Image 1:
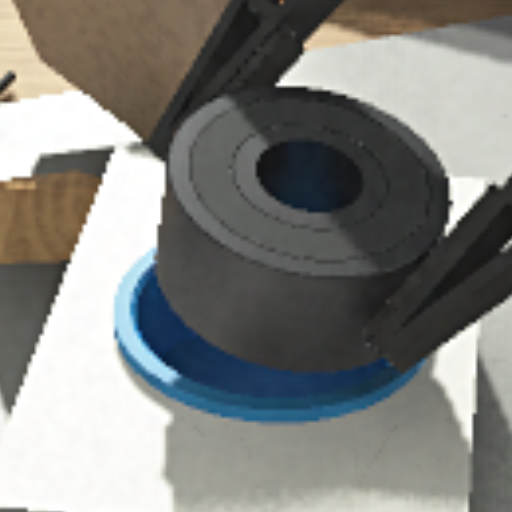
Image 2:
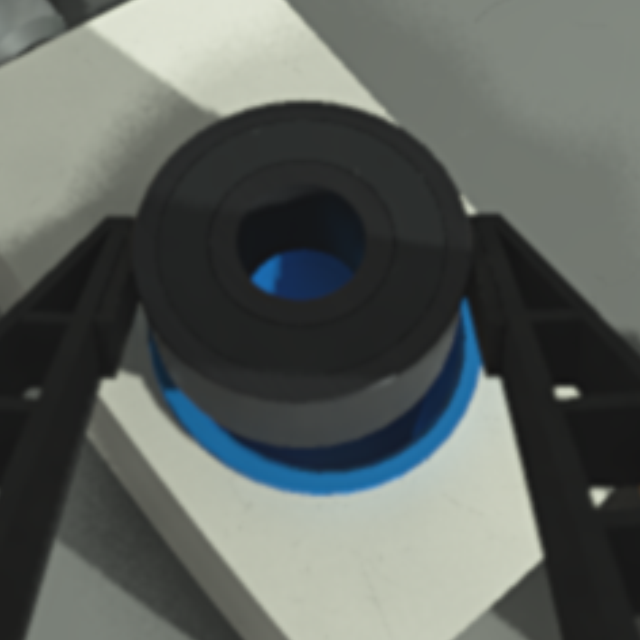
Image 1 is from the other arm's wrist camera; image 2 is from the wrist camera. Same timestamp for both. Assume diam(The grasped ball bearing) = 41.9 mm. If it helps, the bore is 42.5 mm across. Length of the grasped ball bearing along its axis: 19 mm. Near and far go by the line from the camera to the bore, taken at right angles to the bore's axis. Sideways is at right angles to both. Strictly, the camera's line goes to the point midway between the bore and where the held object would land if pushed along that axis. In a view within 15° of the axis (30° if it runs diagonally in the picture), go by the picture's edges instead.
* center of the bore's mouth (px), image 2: [320, 326]

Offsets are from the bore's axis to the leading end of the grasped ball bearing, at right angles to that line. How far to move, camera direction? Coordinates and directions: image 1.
2.9 mm away from the camera.

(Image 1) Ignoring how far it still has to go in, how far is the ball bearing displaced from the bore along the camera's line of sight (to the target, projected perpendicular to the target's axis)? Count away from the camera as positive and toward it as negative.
-2.9 mm
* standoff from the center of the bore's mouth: 9.4 mm

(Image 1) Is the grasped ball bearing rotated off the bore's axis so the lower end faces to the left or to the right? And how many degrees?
left, 7°

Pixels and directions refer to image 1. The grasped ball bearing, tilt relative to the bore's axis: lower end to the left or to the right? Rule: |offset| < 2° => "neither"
left
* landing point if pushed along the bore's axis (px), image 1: [290, 319]
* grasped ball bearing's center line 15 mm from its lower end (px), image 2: [301, 253]
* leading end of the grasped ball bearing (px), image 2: [303, 301]
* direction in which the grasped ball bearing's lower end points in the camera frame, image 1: [-0.09, 0.82, 0.57]
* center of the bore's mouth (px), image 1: [271, 307]
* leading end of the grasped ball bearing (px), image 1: [291, 268]
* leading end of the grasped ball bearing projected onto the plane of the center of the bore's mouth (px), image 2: [292, 325]
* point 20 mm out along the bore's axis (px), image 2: [349, 272]
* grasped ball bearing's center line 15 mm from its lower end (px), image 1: [305, 194]

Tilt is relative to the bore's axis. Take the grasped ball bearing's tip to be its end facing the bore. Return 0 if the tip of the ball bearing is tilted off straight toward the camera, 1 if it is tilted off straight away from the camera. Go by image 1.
1

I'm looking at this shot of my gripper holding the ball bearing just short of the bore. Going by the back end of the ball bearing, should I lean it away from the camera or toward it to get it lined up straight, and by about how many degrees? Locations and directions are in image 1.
Away from the camera, 9°
